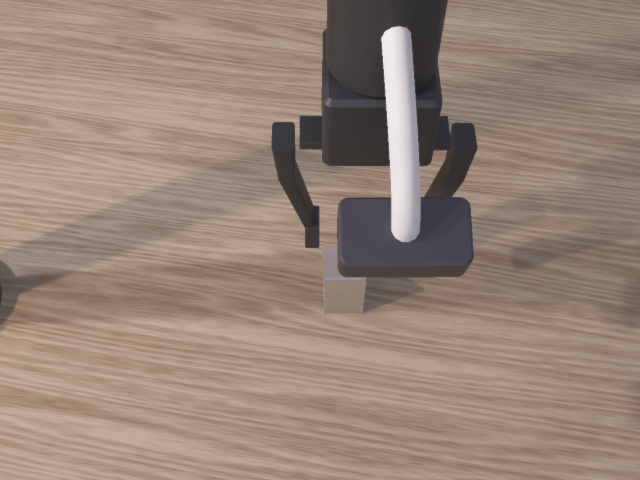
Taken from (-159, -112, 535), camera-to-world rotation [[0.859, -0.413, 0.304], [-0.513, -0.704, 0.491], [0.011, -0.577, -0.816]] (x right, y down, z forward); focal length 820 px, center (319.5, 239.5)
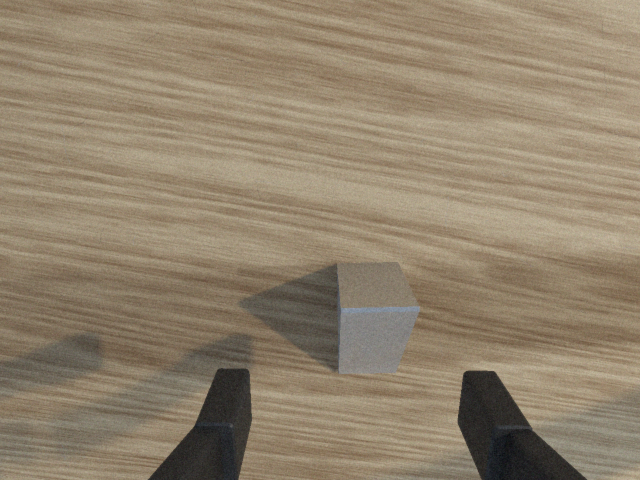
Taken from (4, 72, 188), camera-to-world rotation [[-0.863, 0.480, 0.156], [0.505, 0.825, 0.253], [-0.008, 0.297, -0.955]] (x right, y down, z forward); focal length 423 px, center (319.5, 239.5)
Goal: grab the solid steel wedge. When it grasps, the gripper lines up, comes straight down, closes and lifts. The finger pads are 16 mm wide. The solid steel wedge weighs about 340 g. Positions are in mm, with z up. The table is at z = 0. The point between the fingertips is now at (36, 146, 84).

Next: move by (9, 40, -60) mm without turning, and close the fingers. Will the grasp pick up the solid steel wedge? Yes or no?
No

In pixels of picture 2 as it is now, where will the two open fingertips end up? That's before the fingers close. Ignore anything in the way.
(303, 382) and (437, 383)

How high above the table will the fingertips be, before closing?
23 mm
